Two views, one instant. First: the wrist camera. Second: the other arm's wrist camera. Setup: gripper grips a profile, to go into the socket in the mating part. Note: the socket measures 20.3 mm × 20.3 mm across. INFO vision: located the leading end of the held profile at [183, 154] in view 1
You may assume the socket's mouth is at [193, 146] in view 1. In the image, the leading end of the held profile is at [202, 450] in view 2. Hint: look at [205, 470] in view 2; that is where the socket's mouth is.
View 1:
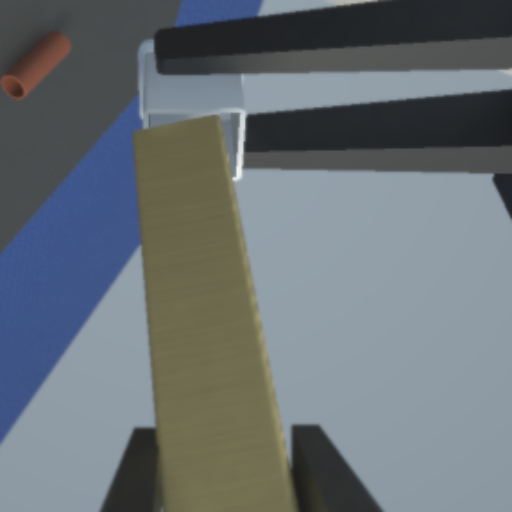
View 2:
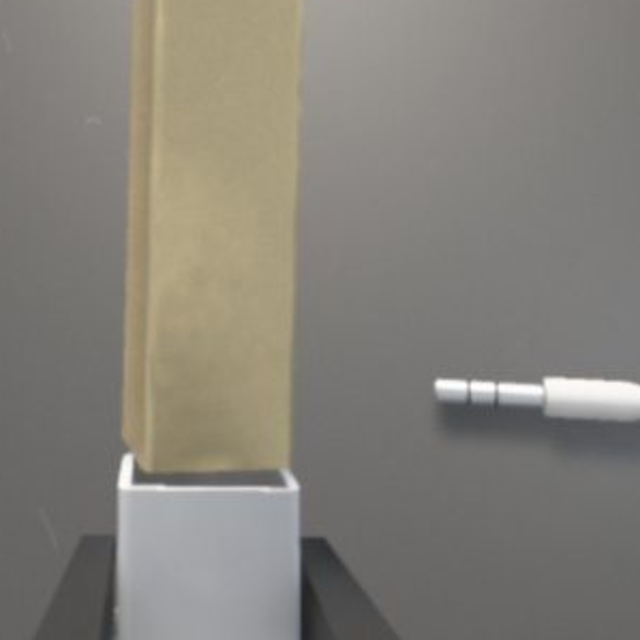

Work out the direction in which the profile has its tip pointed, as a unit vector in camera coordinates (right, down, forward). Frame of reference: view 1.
[-0.11, -0.64, 0.76]
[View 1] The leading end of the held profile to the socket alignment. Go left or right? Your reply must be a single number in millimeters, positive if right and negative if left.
+2.5
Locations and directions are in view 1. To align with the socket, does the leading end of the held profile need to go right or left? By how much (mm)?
2.5 mm right
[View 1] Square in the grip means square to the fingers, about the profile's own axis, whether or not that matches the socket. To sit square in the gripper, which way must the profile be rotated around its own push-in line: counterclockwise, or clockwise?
It must be rotated clockwise, by 10 degrees.
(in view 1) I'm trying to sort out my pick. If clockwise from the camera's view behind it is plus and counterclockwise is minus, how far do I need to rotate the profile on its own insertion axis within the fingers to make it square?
10°
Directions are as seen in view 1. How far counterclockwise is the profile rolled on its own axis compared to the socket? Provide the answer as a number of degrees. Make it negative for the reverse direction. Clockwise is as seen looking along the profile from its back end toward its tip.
+11
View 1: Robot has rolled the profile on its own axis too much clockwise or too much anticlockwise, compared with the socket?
anticlockwise
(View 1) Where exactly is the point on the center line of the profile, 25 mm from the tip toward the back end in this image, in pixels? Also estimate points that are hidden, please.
[195, 237]
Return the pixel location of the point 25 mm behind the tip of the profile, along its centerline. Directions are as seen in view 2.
[207, 269]
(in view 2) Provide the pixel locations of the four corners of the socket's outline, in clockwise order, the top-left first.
[132, 455], [272, 457], [289, 488], [128, 486]
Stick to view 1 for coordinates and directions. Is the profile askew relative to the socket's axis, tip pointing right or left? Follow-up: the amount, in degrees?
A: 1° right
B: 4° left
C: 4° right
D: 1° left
B
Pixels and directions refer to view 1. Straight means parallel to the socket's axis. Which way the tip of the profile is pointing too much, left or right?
It points too much to the left.
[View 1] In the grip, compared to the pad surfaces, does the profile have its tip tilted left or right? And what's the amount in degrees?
5° left
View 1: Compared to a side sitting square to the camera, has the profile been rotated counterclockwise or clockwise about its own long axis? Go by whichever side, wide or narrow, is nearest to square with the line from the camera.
Counterclockwise
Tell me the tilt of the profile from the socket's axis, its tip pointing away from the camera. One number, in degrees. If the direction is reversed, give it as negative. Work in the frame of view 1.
+1
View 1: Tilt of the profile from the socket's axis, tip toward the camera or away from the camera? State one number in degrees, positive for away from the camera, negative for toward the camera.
+1
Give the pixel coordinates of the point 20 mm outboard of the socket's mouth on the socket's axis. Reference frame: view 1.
[196, 211]
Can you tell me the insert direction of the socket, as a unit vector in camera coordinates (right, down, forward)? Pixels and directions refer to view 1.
[-0.04, -0.66, 0.75]
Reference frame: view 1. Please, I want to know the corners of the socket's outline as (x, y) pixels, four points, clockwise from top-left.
[148, 113], [240, 112], [236, 176], [150, 177]
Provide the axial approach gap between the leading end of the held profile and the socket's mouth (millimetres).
2.3
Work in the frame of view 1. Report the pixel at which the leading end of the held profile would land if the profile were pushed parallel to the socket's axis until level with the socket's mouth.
[182, 147]
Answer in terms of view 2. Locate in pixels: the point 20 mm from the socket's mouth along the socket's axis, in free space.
[206, 322]
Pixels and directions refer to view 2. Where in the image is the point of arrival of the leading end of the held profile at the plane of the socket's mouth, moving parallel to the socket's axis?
[202, 467]
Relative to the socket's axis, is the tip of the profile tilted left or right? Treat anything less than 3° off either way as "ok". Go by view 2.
ok
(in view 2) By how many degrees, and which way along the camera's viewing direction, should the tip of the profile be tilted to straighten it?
4° toward the camera
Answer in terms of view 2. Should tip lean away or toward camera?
toward
